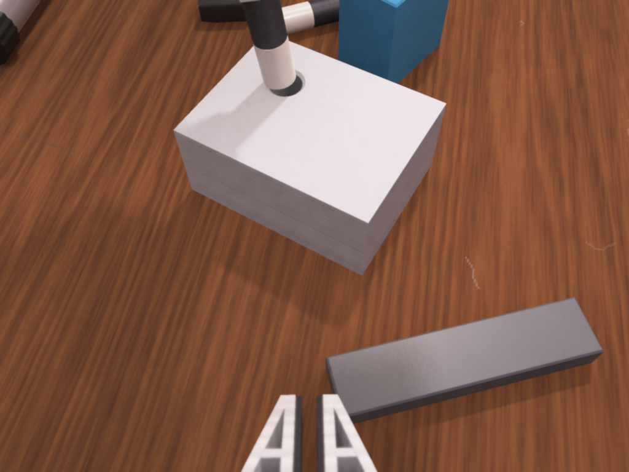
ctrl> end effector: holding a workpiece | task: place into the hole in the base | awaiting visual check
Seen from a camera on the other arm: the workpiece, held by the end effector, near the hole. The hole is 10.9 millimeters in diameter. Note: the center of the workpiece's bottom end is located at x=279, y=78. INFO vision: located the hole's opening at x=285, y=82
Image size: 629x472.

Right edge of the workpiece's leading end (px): x=295, y=76
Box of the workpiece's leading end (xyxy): [264, 67, 295, 90]
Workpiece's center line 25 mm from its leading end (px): x=263, y=11
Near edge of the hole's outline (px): x=286, y=94
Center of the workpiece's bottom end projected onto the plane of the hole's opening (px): x=280, y=83
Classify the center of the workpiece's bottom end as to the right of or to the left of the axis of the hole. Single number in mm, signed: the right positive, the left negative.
-1.7
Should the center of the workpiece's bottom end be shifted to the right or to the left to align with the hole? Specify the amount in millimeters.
Right, 1.7 mm
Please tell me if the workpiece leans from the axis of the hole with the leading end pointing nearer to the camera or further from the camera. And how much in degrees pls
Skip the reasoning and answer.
Nearer, 1°
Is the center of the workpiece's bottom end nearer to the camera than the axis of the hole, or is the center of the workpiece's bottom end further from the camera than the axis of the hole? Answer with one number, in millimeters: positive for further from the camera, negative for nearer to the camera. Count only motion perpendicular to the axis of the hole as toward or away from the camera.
-0.6
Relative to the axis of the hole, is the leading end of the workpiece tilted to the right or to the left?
Right
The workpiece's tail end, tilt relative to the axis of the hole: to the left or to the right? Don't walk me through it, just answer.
Left
